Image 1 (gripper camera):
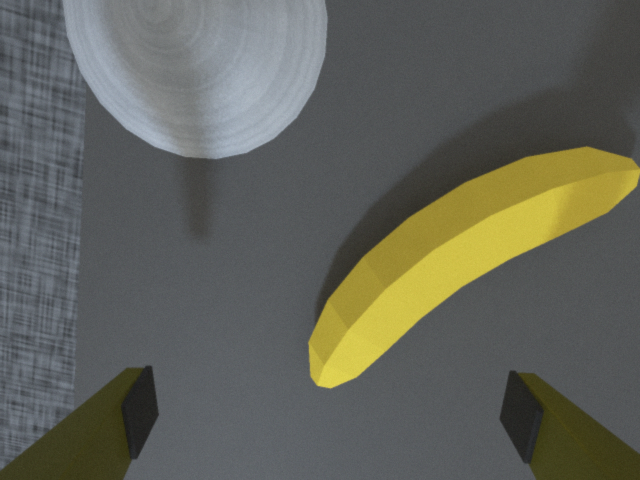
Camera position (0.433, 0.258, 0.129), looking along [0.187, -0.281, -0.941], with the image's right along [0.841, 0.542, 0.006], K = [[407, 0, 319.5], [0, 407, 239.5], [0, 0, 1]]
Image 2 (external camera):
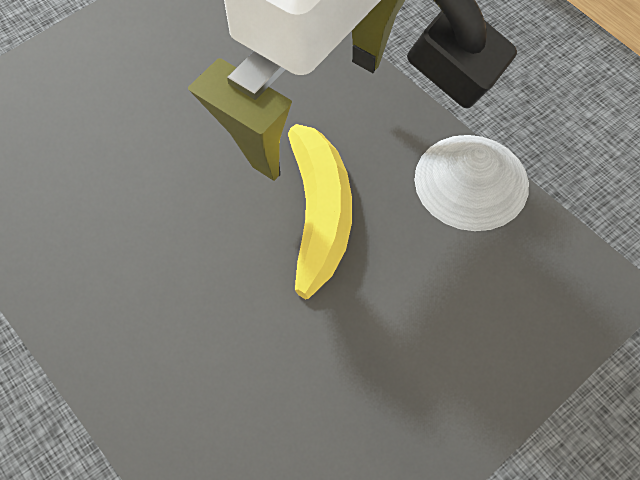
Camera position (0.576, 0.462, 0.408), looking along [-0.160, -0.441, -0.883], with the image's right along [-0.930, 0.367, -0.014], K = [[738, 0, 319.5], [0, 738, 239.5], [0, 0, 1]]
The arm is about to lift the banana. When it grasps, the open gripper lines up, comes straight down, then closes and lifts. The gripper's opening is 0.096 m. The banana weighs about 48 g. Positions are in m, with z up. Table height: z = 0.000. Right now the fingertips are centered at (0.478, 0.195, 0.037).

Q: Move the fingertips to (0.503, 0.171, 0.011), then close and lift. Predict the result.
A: The fingers miss it, and close on air.

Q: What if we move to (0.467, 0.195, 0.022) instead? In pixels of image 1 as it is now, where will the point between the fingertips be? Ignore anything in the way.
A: (300, 343)

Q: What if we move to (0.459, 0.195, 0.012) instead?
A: (280, 312)

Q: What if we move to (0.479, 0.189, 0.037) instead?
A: (324, 408)

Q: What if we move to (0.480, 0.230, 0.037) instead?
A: (414, 299)

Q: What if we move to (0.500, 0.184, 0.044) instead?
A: (378, 471)
